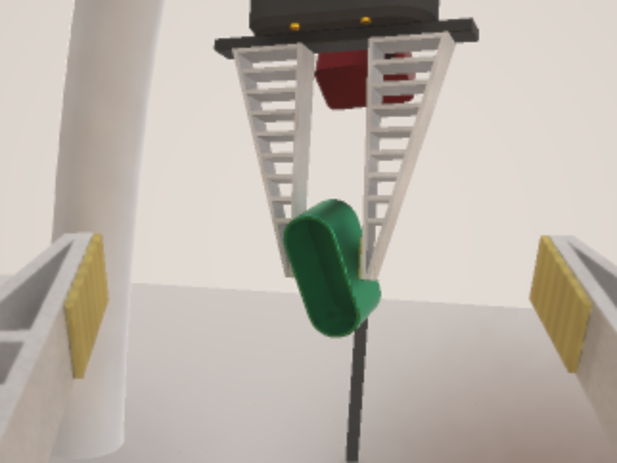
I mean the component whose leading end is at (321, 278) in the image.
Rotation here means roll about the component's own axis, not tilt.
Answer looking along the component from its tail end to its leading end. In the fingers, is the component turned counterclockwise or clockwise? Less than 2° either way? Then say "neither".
Clockwise

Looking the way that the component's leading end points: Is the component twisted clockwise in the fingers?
Yes
